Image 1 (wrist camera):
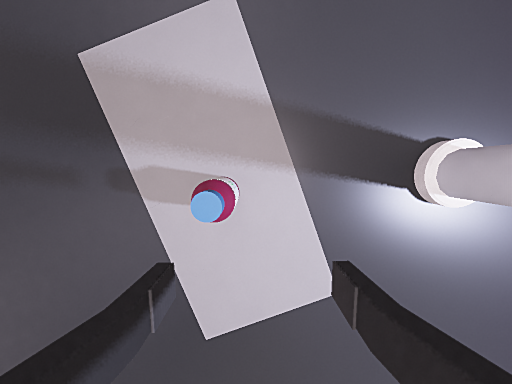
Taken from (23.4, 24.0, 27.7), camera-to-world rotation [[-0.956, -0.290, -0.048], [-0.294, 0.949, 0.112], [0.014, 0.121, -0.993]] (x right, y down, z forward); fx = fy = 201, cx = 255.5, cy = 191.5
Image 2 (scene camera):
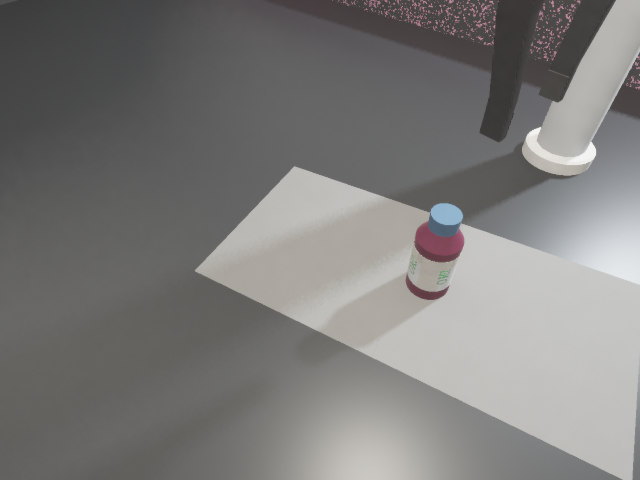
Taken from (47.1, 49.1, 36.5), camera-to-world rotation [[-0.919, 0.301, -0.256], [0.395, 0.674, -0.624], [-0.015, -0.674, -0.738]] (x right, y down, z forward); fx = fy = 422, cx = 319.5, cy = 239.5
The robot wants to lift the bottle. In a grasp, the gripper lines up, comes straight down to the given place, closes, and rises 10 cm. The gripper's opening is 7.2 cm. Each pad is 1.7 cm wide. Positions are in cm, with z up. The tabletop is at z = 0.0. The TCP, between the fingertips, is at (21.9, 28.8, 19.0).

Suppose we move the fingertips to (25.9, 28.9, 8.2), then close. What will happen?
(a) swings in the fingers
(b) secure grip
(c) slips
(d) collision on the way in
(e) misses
b

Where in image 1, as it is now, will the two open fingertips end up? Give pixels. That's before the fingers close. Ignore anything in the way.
(178, 208) and (251, 207)

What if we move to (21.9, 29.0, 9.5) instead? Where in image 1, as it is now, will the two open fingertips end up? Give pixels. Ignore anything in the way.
(214, 224) and (291, 223)

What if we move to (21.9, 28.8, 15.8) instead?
(195, 250) and (311, 249)

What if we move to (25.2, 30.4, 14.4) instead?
(149, 250) and (253, 249)
